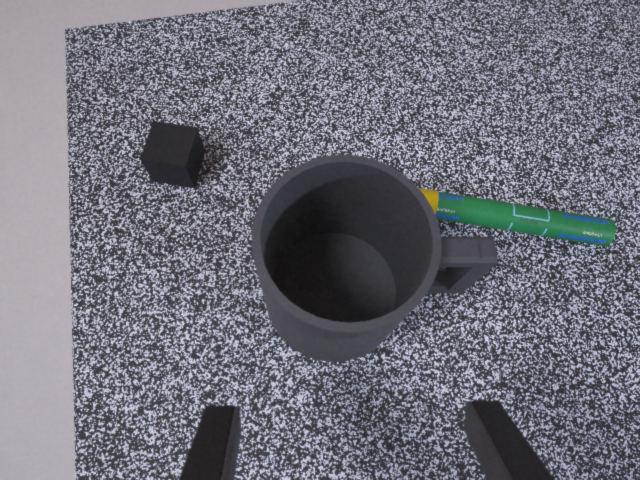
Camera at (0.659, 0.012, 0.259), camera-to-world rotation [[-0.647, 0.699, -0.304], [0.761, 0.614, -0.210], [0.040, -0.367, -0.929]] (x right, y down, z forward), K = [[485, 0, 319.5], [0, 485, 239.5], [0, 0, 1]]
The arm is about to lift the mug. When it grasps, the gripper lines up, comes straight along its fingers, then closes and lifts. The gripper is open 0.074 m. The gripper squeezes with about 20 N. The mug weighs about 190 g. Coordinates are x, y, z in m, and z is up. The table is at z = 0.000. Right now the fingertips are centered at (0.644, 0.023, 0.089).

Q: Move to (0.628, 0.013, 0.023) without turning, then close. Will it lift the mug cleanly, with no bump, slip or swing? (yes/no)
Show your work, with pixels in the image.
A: Open fingertips: (265, 379) and (421, 377)
Their height above the table: 0.023 m
Way in: clear.
Between the pads: nothing. They close 0.009 m to the side of it.
Answer: no
